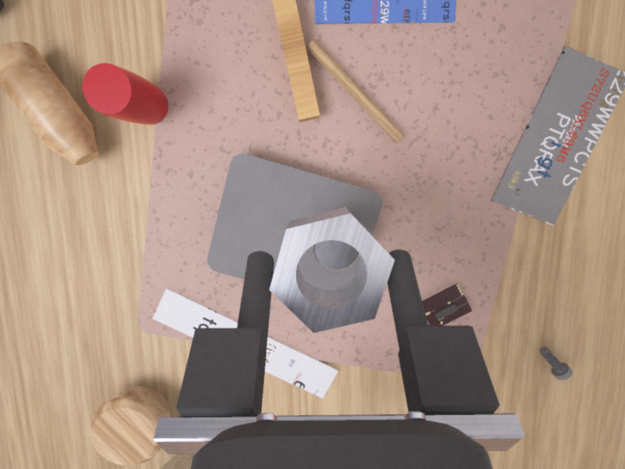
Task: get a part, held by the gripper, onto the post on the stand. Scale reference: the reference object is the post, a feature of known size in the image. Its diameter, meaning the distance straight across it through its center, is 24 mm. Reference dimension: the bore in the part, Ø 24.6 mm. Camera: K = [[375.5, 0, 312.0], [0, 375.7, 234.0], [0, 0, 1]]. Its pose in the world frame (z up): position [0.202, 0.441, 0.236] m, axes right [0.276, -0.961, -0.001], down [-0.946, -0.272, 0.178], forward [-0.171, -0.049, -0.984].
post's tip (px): [337, 247]
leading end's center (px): [328, 260]
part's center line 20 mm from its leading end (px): [331, 274]
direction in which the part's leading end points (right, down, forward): [0.00, -0.18, 0.98]
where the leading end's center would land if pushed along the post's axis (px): [326, 244]
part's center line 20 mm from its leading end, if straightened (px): [331, 274]
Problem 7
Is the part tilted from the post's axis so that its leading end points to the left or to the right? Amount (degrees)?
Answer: 0°
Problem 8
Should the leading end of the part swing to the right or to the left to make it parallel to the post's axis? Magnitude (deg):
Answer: 0°
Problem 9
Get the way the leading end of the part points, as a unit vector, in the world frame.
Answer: [0.00, 0.00, -1.00]
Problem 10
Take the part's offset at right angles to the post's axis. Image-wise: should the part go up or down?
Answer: Down
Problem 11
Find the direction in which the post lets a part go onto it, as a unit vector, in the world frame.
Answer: [0.00, 0.00, -1.00]
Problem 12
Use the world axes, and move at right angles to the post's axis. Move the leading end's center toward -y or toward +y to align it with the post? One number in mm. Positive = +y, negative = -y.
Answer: -5.5
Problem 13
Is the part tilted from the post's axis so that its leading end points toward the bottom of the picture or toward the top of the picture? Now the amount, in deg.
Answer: 0°
